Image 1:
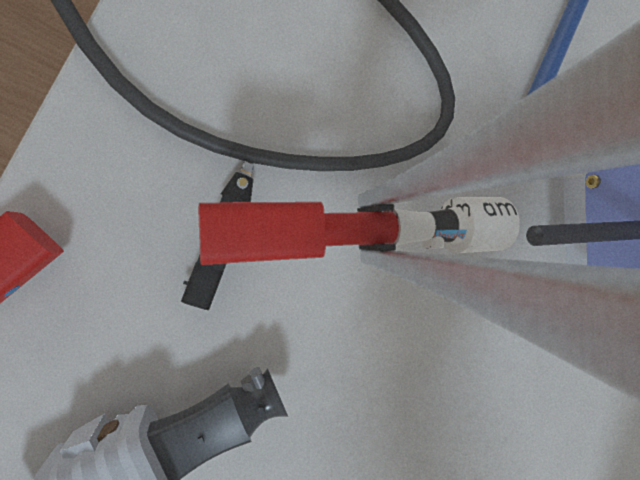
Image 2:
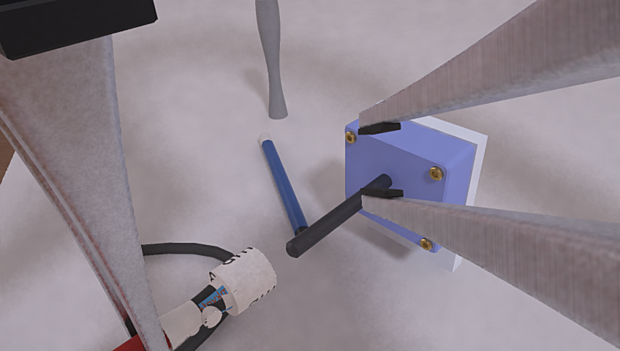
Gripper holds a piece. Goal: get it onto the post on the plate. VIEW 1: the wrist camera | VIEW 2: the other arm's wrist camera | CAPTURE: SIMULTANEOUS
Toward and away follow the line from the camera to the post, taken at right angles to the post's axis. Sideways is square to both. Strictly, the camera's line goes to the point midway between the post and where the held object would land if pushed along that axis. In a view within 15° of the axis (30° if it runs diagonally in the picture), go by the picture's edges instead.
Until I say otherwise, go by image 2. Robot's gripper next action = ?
Move the piece 2 mm toward the bottom of the picture and 5 mm toward the viewer. Then slide it straight on.
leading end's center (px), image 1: (498, 223)
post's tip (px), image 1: (531, 236)
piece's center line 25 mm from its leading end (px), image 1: (439, 225)
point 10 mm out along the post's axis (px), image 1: (508, 237)
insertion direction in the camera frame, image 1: [0.96, -0.05, 0.28]
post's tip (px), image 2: (289, 252)
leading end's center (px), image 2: (261, 267)
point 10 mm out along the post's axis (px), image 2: (271, 265)
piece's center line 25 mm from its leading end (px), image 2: (209, 303)
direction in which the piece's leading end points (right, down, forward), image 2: [0.70, -0.41, 0.59]
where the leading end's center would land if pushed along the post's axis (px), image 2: (282, 251)
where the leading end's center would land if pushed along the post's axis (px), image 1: (523, 222)

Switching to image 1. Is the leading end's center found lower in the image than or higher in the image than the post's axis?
higher
